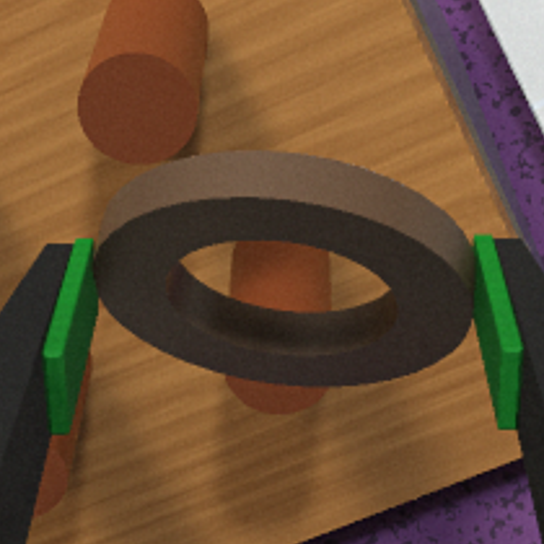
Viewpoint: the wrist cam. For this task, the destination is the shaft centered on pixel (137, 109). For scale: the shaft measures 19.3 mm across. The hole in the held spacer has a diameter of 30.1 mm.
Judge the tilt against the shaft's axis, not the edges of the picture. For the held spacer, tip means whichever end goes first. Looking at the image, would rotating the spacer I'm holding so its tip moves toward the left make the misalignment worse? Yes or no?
No

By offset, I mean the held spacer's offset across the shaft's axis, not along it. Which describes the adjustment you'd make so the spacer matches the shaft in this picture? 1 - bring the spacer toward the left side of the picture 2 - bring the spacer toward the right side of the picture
1

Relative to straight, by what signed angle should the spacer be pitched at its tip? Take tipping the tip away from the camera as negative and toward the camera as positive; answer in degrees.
-33.6°

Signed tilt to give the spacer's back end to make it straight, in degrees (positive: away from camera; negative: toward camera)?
-33.6°
